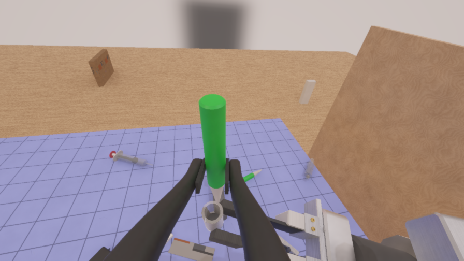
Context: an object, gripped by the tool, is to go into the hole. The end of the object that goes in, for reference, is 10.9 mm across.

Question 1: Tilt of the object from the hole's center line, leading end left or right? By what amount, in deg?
left, 1°

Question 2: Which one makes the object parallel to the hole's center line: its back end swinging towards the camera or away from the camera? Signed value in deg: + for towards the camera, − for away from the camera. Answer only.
10

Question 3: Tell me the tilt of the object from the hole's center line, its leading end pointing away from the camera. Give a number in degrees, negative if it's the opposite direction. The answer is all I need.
-10

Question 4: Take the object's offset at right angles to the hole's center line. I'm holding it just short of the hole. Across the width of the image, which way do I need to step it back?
To the left.

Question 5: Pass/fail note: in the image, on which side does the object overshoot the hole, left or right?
Right

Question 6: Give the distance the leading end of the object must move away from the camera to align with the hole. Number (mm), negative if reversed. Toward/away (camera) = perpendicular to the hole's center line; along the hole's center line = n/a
-3

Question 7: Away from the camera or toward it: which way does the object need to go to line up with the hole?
toward

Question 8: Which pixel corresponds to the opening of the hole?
[212, 211]

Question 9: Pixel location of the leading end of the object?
[217, 202]

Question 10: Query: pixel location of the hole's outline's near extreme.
[213, 220]

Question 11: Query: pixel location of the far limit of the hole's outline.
[211, 203]

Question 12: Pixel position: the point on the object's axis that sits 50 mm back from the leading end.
[215, 160]

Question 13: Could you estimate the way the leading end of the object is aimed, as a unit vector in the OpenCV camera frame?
[-0.03, 0.76, 0.65]

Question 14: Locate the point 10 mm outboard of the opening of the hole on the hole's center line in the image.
[211, 208]

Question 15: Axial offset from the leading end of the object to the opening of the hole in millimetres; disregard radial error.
Unclear at this size: roughly 0 to 15 mm. A closer look would settle it.

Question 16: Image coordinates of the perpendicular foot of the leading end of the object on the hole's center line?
[211, 207]

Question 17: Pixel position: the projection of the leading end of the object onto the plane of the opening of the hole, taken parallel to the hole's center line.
[218, 206]

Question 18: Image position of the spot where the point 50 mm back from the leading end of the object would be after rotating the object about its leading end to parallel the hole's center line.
[215, 173]
